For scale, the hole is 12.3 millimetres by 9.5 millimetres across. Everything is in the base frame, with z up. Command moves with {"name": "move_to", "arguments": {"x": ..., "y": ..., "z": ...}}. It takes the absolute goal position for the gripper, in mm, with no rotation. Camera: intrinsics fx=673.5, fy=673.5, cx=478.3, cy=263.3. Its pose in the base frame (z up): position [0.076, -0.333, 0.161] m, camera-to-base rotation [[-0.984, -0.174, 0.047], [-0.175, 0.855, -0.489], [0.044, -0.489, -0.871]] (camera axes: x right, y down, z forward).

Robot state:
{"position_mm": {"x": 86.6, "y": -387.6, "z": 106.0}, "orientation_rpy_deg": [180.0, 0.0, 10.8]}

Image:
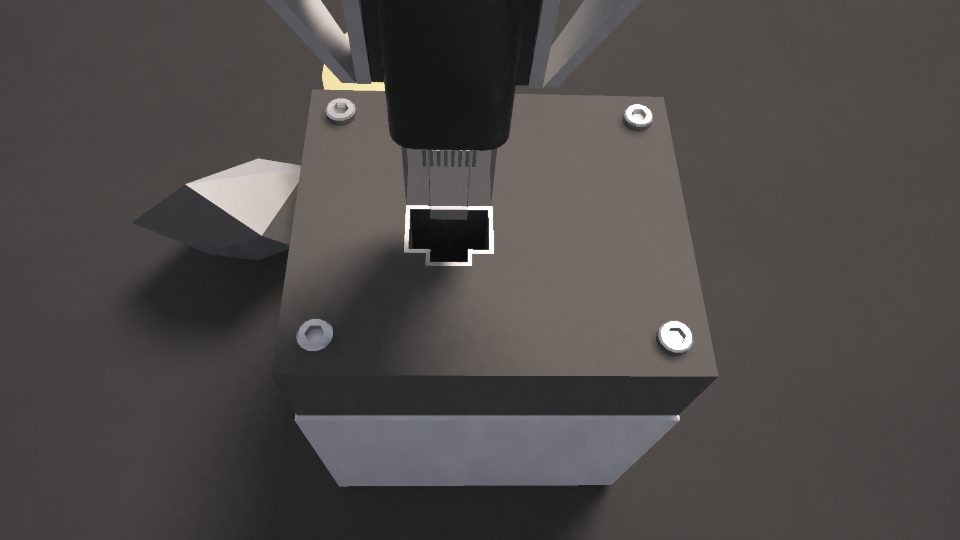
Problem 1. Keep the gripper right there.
{"name": "move_to", "arguments": {"x": 86.6, "y": -387.6, "z": 106.0}}
